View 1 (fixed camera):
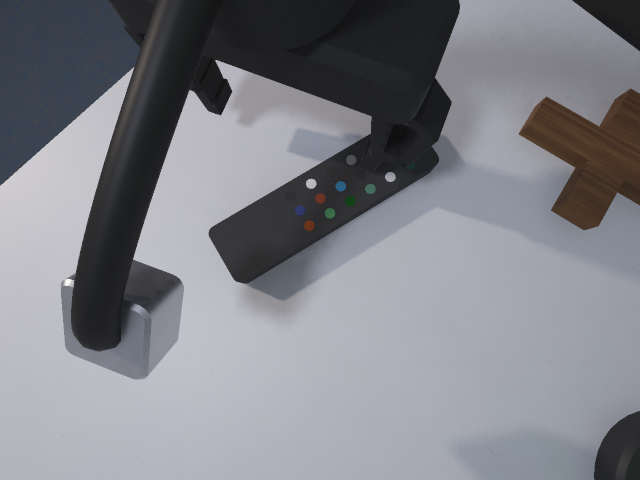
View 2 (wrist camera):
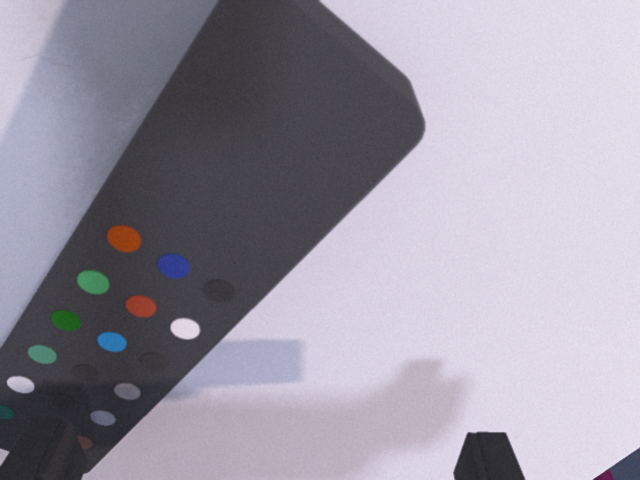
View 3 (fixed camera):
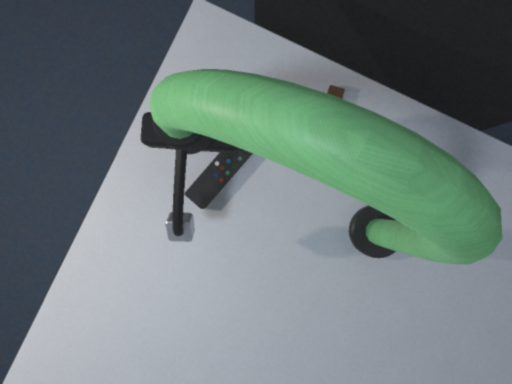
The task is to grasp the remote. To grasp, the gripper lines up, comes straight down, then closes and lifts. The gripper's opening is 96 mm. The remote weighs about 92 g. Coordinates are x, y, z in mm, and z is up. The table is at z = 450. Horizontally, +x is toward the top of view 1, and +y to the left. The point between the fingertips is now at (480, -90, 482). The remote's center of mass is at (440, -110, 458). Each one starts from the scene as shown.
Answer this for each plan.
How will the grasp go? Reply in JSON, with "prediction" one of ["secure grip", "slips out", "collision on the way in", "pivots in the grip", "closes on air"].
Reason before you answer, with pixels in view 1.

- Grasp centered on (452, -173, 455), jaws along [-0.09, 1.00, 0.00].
Open fingertips: (346, 188) and (481, 177)
Their height above the table: 5 mm
Way in: a finger hits the remote at (343, 171).
Answer: {"prediction": "collision on the way in"}

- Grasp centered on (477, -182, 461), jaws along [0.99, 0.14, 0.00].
Open fingertips: (415, 84) and (440, 212)
Their height above the table: 11 mm
Way in: clear.
The fingers overlap it by 6 mm from their tips.
They meet a corner or a slope.
That's too steep for friction to hold.
Answer: {"prediction": "slips out"}

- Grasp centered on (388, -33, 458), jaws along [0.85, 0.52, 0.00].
Open fingertips: (176, 214) and (245, 336)
Their height above the table: 8 mm
Way in: clear.
Between the pads: nothing. They close 4 mm to the side of it.
Answer: {"prediction": "closes on air"}
